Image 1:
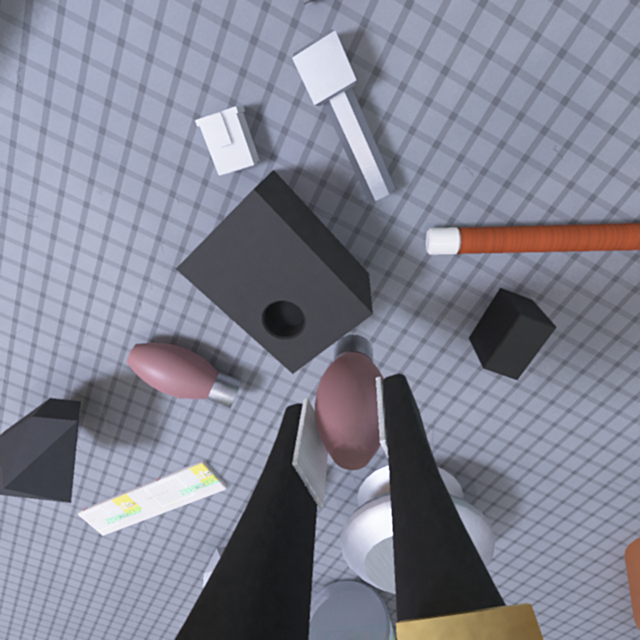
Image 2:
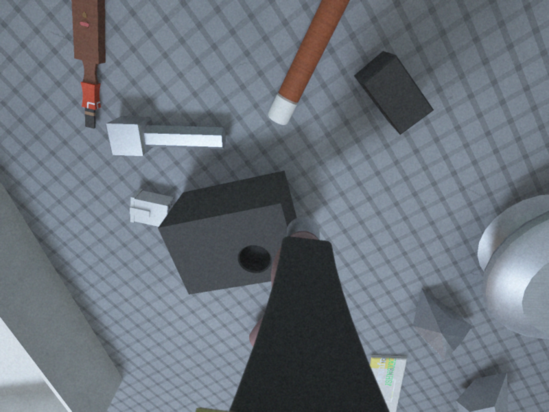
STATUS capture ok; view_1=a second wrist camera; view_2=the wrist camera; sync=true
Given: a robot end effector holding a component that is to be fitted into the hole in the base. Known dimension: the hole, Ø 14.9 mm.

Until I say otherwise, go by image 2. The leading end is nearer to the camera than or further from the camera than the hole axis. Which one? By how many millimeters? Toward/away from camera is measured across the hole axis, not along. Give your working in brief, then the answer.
Image 2: leading end at [303, 230], hole at [254, 259]
Image 1: leading end at [353, 350], hole at [283, 320]
Let g be the gap along the axis, d the offset away from image 2's camera, and s the offset to the right in image 2
s ≈ 20.8 mm
In image 2 it looks -16.5 mm out along the axis: 0.6 g + 0.8 d - 0.08 s = -16.5
In image 1 it looks 28.1 mm across the axis (right is positive): -0.76 d + 0.65 s = 28.1
Solving: g = 0.9 mm, d = -19.2 mm
Answer: nearer, 19.2 mm
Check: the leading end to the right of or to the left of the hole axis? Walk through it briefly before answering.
Leading end at [303, 230], hole at [254, 259]
Gap along the axis ≈ 0.8 mm
Pushed straight in, it lands at [303, 229]
Its miss has a component of 45.0 px to the right
Scale that way ≈ 2.16 px/mm
Offset = 45.0 / 2.16 = 20.8 mm
Answer: right
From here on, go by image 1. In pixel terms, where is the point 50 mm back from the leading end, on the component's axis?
[351, 448]
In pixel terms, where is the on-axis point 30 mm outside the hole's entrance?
[269, 367]
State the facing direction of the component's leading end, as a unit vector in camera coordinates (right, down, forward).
[0.08, -0.47, 0.88]
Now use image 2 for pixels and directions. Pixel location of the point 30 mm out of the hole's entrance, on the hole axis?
[245, 303]
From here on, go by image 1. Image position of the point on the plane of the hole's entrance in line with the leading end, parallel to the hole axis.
[353, 349]
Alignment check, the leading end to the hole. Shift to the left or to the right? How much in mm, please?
left, 27.1 mm
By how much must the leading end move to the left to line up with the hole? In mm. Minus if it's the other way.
27.1
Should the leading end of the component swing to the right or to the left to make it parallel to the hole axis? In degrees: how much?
left, 1°
